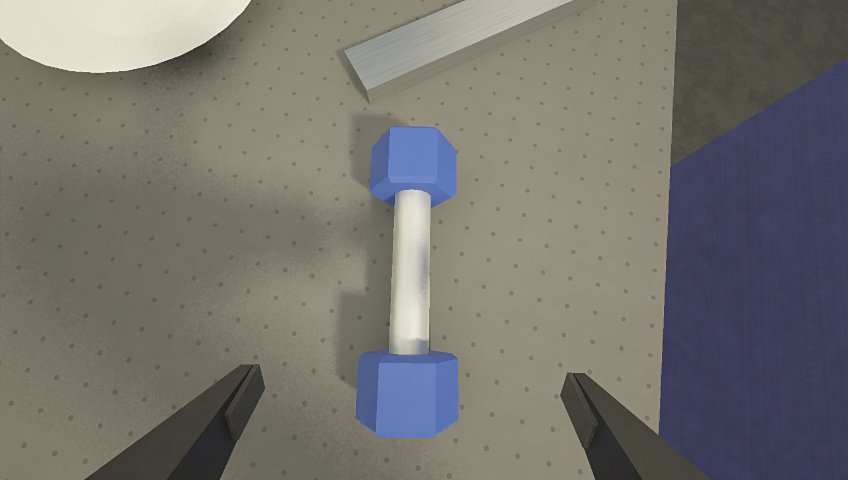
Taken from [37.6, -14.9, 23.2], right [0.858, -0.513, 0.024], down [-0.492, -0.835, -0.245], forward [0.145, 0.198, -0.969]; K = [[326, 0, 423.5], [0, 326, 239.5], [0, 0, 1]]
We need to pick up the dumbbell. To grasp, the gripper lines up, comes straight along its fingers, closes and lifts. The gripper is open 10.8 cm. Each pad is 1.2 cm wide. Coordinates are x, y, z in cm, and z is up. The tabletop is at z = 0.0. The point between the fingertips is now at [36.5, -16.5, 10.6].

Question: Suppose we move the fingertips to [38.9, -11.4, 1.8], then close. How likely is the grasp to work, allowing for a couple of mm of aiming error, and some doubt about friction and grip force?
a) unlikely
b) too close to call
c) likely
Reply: c
